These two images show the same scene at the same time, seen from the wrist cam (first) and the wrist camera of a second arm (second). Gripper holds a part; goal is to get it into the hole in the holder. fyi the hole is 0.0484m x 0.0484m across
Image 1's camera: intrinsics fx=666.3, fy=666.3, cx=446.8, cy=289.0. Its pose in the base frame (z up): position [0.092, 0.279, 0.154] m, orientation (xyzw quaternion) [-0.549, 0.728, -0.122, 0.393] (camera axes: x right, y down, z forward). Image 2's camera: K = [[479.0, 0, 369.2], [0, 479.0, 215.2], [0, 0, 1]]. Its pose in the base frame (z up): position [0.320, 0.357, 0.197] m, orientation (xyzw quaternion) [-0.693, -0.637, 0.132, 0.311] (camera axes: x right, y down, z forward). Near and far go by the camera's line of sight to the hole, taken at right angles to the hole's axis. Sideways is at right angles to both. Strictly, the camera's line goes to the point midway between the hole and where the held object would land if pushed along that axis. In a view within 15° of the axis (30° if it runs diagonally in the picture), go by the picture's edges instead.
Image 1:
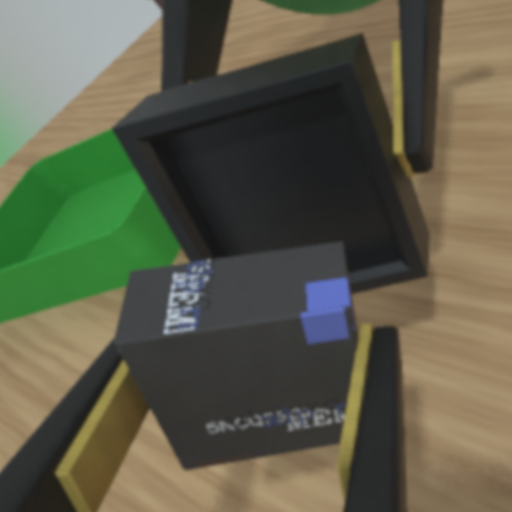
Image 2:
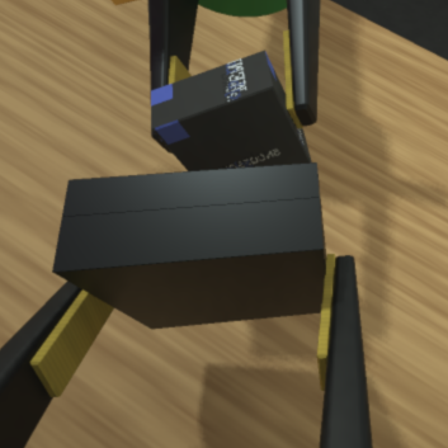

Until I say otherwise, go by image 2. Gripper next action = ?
Swing the part's rear end 6 degrees right and 12 degrees toward the camera, pivoting on its leading end. Twist it 13 degrees counterclockwise, as seen from its rear end. Move the part 4.9 mm left and 11.0 mm toward the camera. Then slide it straight in.
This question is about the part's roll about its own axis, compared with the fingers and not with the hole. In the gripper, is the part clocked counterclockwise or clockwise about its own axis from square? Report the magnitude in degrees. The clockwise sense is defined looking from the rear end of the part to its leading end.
1 degree clockwise
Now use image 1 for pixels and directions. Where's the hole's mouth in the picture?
[280, 208]
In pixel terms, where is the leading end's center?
[261, 326]
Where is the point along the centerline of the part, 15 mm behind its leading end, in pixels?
[259, 377]
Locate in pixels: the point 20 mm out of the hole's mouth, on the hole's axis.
[262, 249]
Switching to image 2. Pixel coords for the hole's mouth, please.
[223, 220]
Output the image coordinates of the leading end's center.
[239, 149]
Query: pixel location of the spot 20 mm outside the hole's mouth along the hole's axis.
[224, 164]
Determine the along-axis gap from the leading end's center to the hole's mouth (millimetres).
32.9
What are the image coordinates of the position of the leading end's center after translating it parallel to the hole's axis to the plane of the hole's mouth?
[239, 234]
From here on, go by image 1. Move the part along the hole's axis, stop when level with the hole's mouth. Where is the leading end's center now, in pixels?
[289, 249]
